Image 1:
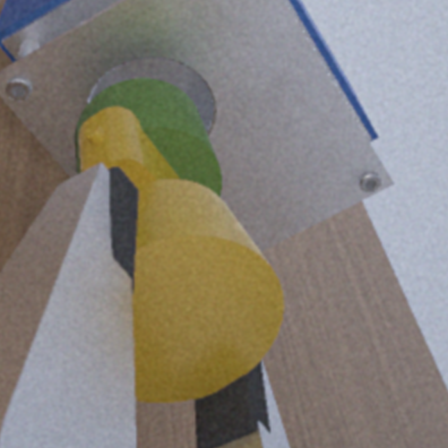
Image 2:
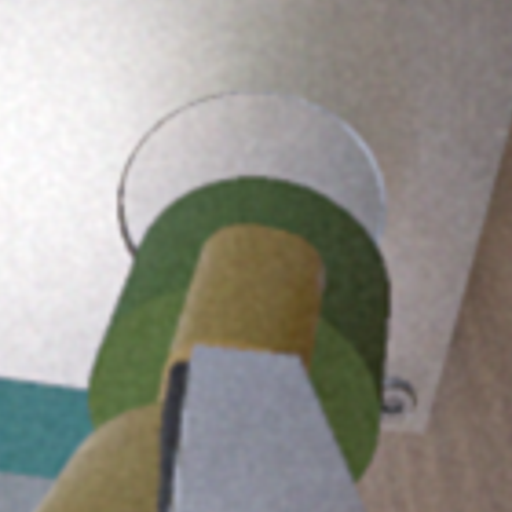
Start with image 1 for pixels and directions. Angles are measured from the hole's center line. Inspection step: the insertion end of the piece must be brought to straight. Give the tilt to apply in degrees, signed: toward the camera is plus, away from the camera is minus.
4°
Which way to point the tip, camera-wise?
Toward the camera.
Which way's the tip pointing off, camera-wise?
Away from the camera.
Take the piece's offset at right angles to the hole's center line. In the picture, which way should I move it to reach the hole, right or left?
right
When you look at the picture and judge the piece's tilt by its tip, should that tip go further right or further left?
The tip should go further right.
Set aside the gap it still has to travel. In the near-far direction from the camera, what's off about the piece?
It's too near the camera.
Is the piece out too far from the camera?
No
